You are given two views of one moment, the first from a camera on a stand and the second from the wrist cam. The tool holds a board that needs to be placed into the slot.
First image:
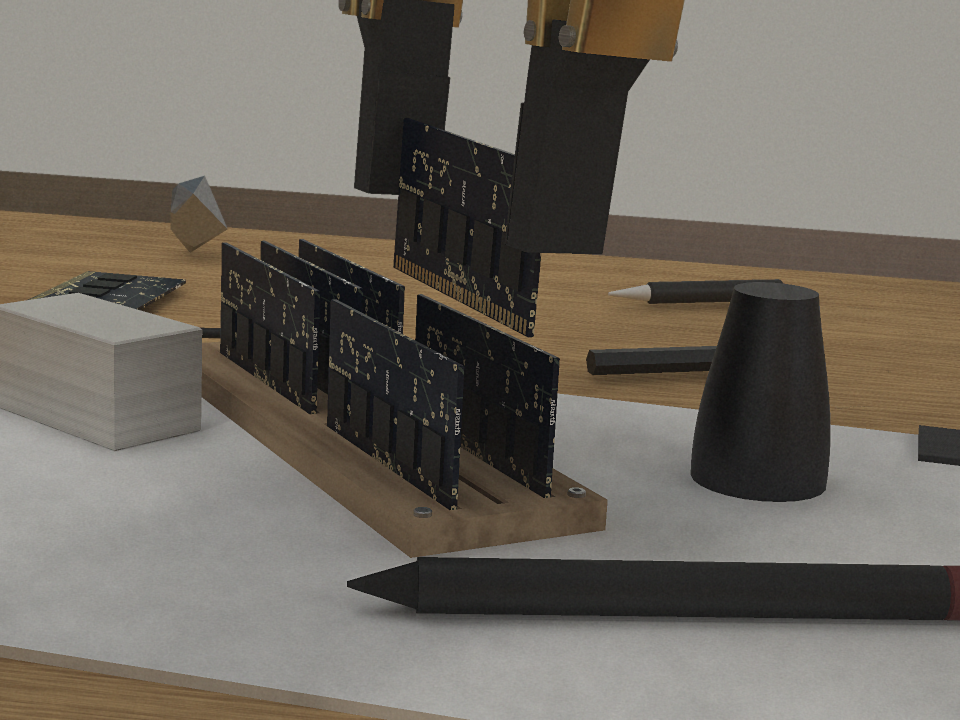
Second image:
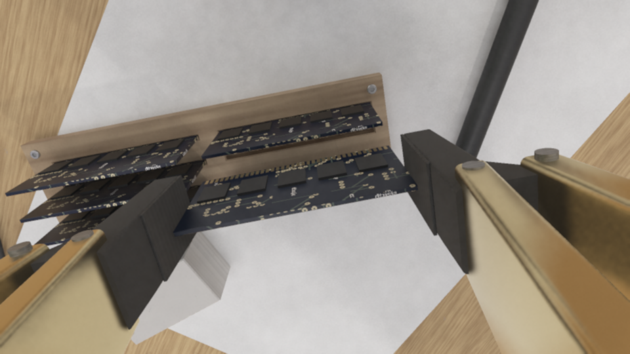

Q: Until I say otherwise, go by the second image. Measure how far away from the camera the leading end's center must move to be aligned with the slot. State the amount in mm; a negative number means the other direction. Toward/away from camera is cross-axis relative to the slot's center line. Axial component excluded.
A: +4.9
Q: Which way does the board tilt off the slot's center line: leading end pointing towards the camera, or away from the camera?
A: away
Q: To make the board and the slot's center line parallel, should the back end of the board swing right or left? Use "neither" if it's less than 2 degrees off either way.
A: neither
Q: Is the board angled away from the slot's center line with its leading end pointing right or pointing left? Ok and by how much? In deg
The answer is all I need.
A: left, 1 degree
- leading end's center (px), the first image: (458, 300)
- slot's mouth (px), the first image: (432, 457)
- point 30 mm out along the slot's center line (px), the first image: (437, 345)
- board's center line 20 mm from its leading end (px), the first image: (464, 222)
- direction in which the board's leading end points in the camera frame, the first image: [-0.08, 0.96, 0.26]
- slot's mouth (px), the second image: (299, 144)
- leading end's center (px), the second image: (295, 165)
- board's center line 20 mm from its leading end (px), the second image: (295, 184)
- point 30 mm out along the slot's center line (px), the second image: (297, 166)
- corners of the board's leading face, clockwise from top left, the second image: (206, 180), (384, 145), (385, 149), (208, 184)
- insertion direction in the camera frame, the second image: [-0.01, -0.39, 0.92]
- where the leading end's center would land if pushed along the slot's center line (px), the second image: (298, 134)
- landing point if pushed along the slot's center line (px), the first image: (450, 456)
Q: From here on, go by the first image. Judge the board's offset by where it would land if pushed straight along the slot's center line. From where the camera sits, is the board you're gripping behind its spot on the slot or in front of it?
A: Behind
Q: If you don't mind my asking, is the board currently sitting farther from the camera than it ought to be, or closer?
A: farther
